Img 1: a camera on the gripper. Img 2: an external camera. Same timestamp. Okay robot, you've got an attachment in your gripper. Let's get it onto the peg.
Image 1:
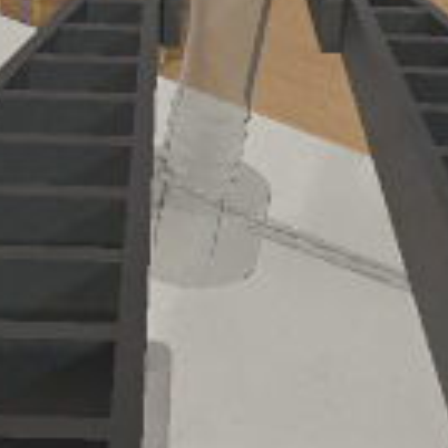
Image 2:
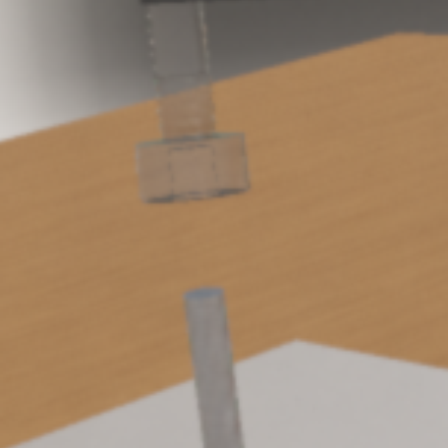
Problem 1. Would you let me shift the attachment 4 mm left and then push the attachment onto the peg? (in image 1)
Not yet. Swing the attachment's upper end 7.6° left, pivoting on its leading end. Then make that move, and guide it straight on.
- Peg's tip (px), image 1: (145, 355)
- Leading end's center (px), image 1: (183, 248)
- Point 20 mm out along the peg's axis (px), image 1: (150, 220)
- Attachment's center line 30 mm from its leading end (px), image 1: (226, 31)
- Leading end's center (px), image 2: (195, 195)
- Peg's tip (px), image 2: (203, 293)
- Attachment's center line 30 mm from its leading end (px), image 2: (176, 22)
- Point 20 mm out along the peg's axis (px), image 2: (188, 180)
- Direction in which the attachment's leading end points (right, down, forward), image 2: [0.11, 0.99, 0.11]
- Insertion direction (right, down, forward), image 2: [0.12, 0.96, 0.24]
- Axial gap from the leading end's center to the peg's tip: 16 mm
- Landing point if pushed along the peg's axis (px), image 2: (207, 286)
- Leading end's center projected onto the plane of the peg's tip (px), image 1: (178, 356)
